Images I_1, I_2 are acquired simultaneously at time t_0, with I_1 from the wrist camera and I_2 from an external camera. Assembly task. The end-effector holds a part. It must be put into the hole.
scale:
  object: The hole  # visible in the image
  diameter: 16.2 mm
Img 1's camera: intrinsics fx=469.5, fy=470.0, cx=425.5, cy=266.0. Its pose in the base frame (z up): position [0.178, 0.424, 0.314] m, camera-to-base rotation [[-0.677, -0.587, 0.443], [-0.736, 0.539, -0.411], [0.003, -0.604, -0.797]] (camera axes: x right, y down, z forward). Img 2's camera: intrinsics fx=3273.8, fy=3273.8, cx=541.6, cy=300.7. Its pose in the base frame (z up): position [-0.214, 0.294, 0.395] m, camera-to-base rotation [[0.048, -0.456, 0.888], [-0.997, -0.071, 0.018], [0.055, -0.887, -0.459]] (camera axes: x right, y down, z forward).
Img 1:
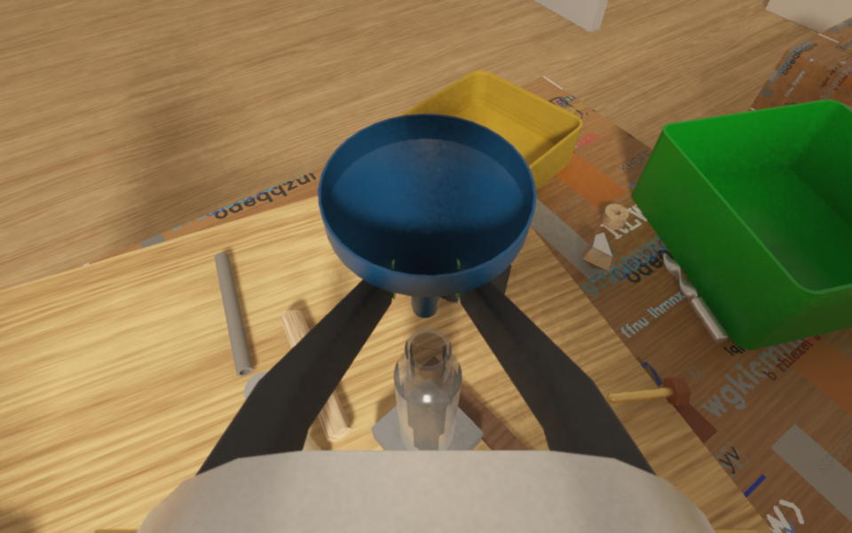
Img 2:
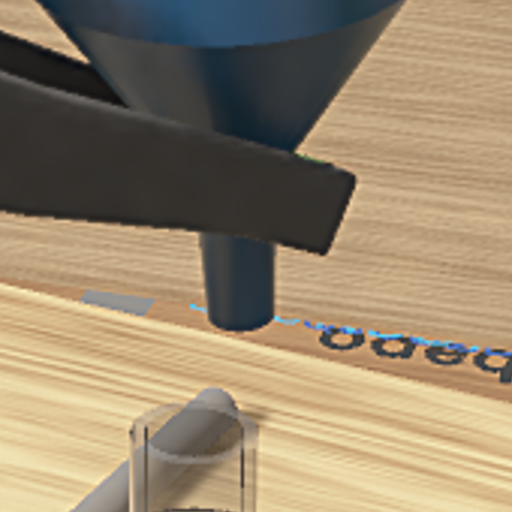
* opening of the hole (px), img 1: [428, 349]
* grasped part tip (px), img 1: [424, 306]
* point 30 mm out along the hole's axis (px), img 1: [428, 312]
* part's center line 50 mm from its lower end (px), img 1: [426, 235]
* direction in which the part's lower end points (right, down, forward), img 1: [-0.01, 0.54, 0.84]
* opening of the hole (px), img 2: [194, 432]
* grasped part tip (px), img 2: [241, 314]
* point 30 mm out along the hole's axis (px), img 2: [195, 267]
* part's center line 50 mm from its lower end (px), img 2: [228, 38]
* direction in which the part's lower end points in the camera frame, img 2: [-0.01, 0.86, 0.51]
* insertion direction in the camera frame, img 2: [-0.05, 0.89, 0.46]
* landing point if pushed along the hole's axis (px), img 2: [239, 408]
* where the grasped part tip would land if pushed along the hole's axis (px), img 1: [424, 327]
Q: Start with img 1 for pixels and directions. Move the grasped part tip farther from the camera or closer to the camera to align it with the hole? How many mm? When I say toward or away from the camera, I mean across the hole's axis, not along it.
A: closer, 10.9 mm
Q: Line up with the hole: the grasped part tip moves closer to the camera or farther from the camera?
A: closer
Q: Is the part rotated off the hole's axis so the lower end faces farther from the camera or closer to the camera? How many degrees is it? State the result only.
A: farther, 4.2 deg
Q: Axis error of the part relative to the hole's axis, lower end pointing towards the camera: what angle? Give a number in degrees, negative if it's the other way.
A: -4.2
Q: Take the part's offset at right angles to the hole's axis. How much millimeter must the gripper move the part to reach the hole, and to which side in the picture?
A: 1.5 mm to the right
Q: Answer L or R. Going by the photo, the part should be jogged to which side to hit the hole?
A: R
